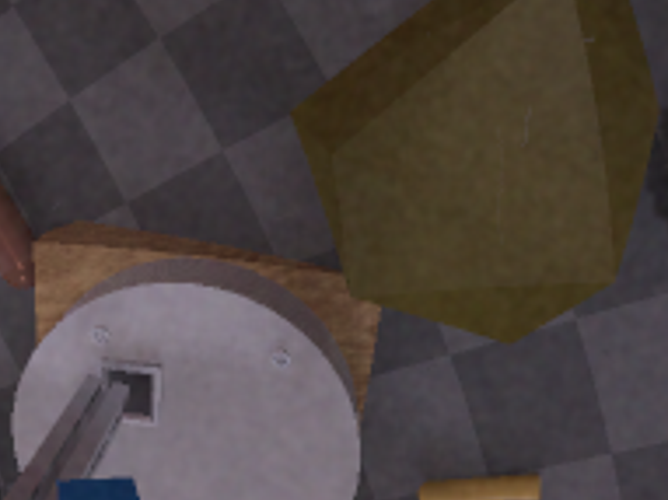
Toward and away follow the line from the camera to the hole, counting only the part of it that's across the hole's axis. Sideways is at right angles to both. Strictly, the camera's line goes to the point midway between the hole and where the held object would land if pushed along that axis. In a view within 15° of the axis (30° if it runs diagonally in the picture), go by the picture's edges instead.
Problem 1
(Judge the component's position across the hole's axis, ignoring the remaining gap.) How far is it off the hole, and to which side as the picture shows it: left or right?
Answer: 4 mm to the left
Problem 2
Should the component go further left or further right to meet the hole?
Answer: right
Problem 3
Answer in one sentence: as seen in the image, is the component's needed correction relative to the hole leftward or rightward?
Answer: Its needed correction is rightward.
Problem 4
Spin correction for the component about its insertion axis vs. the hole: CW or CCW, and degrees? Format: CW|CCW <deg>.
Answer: CCW 10
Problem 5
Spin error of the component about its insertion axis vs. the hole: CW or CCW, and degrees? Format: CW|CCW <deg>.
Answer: CW 10
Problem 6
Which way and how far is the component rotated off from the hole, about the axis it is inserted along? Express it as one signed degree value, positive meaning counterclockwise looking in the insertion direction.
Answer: -10°
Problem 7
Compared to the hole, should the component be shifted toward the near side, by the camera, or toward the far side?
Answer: Toward the near side, 2 mm.
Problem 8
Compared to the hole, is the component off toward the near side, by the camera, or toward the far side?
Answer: Toward the far side, 2 mm.
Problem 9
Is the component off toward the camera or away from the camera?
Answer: away from the camera
